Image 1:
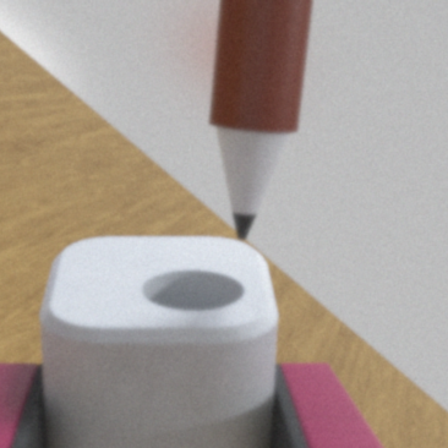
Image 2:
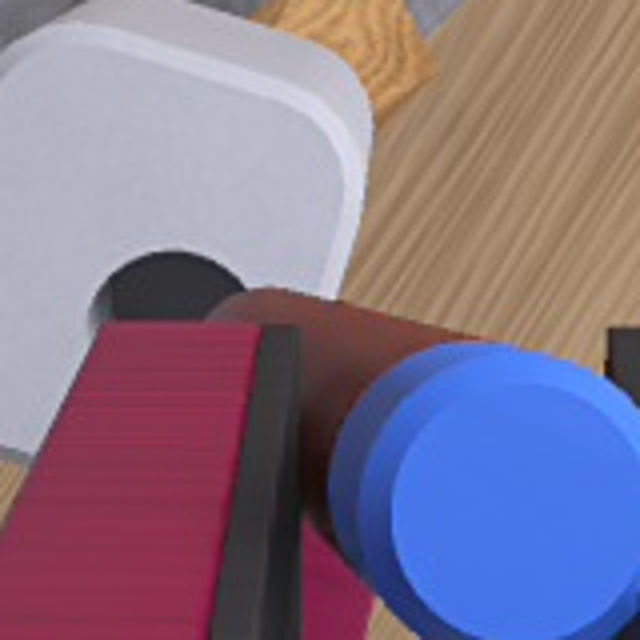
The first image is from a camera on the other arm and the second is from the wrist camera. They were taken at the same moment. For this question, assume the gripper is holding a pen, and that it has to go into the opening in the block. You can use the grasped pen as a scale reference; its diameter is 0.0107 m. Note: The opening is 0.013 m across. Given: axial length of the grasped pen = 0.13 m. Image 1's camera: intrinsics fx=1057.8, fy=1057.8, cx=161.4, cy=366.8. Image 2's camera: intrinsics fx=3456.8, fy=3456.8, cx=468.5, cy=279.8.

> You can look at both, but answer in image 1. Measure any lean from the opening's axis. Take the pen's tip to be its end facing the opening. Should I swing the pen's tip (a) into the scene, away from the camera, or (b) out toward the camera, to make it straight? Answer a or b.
a
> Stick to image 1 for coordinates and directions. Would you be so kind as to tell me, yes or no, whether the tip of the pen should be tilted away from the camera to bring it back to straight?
Yes
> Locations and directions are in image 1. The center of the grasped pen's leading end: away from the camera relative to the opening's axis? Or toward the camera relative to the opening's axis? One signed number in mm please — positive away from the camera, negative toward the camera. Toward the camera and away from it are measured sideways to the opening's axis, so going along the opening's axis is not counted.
2
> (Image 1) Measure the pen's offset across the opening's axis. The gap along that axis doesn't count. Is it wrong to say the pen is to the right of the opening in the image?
No
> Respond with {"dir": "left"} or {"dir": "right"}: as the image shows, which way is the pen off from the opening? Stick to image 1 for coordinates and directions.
{"dir": "right"}
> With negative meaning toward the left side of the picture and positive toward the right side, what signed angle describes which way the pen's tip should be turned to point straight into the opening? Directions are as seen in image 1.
+3.9°
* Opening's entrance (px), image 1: (192, 289)
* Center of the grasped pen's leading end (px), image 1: (241, 239)
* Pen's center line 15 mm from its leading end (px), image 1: (254, 115)
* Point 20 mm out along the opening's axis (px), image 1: (195, 131)
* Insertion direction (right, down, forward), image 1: [0.00, 0.89, 0.46]
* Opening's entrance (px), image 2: (173, 339)
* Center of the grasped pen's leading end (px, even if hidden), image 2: (254, 358)
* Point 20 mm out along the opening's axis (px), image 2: (152, 384)
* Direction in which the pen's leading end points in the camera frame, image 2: [-0.13, -0.02, 0.99]
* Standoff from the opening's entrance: 6 mm
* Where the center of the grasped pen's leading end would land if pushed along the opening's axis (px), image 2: (258, 345)
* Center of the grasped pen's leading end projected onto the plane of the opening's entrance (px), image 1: (240, 285)
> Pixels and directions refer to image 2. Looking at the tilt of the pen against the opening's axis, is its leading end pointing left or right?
Left
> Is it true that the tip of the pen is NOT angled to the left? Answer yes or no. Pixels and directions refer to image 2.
no
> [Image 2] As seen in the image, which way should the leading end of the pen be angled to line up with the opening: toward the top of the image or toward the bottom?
top
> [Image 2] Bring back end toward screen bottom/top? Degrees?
Toward screen bottom, 6.6°
